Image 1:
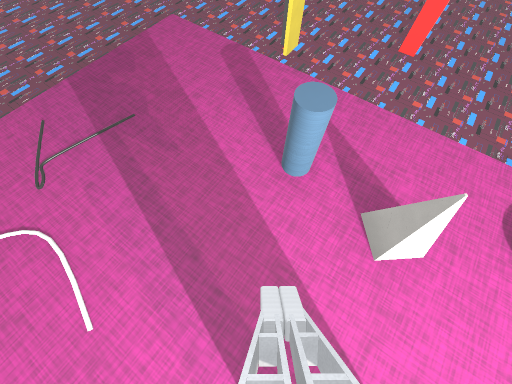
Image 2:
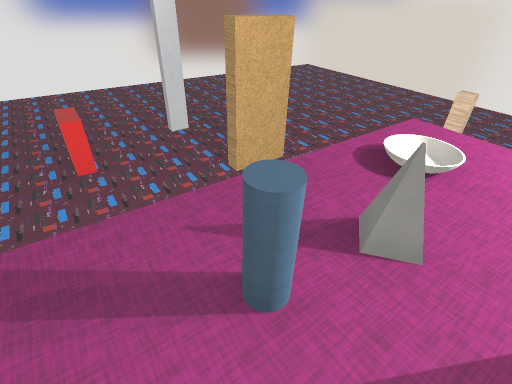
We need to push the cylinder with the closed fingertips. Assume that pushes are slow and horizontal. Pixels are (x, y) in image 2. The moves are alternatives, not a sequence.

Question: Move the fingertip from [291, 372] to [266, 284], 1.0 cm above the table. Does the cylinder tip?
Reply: No

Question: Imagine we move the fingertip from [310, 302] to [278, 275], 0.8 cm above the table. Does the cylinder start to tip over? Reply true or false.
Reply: false
